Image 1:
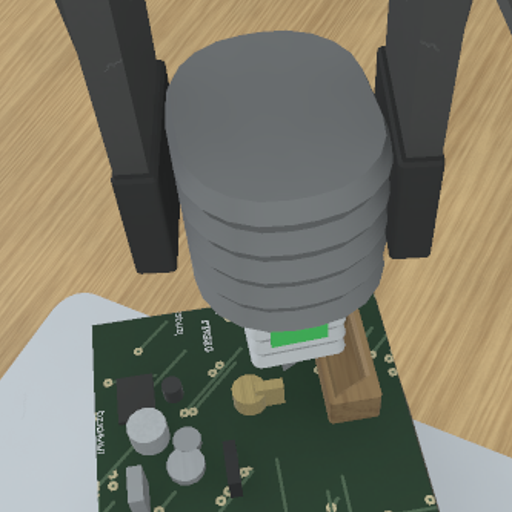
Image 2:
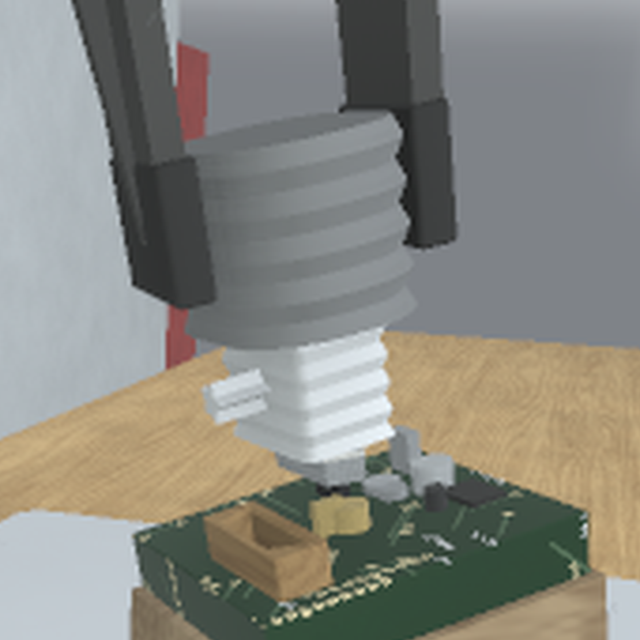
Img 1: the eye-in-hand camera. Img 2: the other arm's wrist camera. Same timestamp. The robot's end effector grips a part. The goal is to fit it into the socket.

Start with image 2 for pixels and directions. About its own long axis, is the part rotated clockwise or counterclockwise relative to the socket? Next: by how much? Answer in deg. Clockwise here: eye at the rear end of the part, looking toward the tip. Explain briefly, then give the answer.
Across its tip, its midline runs from (302, 476) to (330, 466)
Matched to the socket, that would run from (301, 476) to (330, 467)
So it's rolled about 2° counterclockwise
Answer: Counterclockwise, 2°
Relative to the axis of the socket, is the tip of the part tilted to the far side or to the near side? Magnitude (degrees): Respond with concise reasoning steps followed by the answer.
If it were straight, the part would be seen about 71° from end-on
It's seen about 71° from end-on
Its rear end leans 71 - 71 = 0°
Answer: 0°
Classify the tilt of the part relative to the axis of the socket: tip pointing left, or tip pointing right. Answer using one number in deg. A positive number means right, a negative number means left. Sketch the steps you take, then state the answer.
Tip at (316, 471)
50 mm back along its center line: (276, 155)
If it were straight, that would be at (274, 155)
The difference has a component of 1.1 px right
At about 6.74 px/mm, that's 1.1 / 6.74 = 0.2 mm
Its rear end leans asin(0.2 / 50) = 0° that way
Answer: 0
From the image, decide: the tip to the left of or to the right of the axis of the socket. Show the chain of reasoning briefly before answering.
Tip at (316, 471), socket at (262, 528)
Gap along the axis ≈ 7.3 mm
Pushed straight in, it lands at (321, 512)
Its miss has a component of 60.6 px right
Scale that way ≈ 5.88 px/mm
Offset = 60.6 / 5.88 = 10.3 mm
Answer: Right
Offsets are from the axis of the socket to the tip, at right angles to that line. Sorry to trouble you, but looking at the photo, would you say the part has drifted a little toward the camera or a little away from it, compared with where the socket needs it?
away
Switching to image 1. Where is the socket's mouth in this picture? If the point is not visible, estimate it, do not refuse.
(341, 341)
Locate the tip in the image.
(286, 324)
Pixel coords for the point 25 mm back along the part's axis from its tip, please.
(281, 238)
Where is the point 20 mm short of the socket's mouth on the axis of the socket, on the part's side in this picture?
(343, 280)
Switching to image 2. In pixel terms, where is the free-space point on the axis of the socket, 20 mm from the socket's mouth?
(244, 414)
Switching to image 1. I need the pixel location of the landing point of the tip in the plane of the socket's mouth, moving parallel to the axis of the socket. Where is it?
(287, 344)
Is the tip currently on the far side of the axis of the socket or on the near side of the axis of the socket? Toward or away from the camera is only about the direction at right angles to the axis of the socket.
Near side
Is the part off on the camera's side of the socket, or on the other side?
the camera's side
